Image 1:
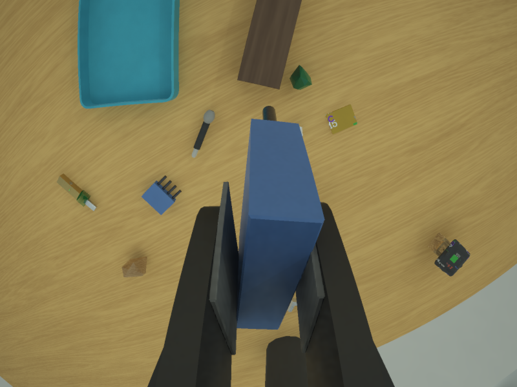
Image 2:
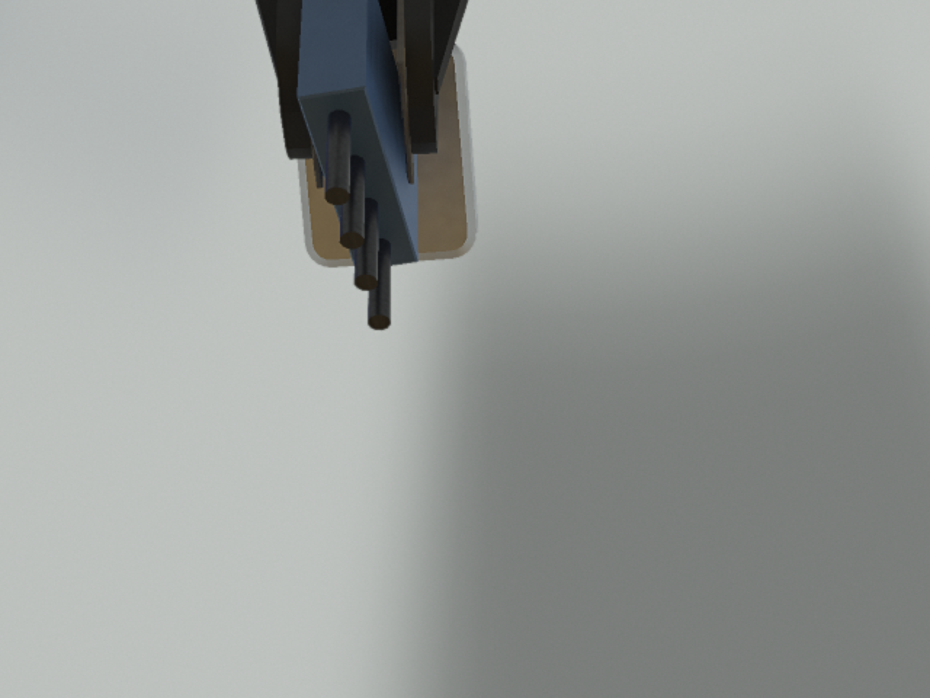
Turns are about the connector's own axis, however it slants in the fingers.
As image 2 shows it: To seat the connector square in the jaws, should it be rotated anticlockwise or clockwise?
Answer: Clockwise
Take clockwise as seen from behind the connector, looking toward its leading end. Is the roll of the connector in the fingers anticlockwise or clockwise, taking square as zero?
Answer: Clockwise
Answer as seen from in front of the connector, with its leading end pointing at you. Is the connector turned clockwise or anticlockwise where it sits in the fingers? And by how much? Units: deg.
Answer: 9° anticlockwise
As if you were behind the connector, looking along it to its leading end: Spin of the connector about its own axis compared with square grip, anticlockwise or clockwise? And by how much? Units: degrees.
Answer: 9° clockwise
